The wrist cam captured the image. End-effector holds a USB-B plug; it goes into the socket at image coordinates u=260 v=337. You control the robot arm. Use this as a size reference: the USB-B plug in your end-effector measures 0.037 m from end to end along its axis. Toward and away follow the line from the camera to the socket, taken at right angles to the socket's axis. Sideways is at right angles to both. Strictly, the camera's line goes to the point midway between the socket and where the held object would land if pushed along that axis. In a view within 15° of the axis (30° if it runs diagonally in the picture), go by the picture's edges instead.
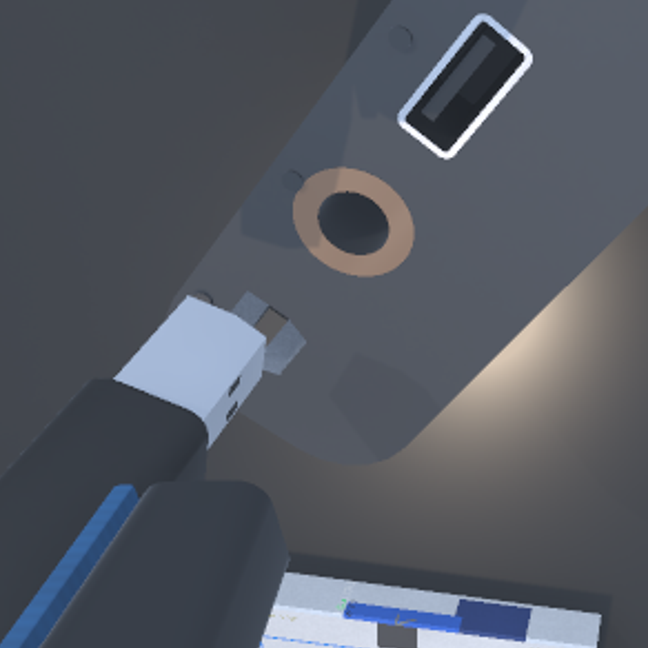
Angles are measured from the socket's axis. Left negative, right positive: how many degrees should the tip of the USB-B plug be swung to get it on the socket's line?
-2.1°
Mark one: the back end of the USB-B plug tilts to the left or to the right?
left
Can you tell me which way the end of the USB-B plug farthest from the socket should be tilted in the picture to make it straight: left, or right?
Right
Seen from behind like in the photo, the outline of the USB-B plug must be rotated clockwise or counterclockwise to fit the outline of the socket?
clockwise
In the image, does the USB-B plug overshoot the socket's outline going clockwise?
No.
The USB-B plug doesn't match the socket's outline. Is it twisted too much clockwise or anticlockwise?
anticlockwise
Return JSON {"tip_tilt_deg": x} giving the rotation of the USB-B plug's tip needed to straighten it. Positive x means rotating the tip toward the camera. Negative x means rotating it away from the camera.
{"tip_tilt_deg": -11.2}
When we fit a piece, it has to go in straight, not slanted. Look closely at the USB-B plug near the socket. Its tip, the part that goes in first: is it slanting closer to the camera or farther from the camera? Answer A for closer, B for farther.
A
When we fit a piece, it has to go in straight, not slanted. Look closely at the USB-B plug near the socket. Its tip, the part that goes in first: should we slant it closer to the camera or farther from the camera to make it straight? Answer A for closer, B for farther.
B
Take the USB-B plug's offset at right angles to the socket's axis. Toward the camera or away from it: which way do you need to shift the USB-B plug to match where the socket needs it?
Away
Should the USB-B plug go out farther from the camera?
Yes
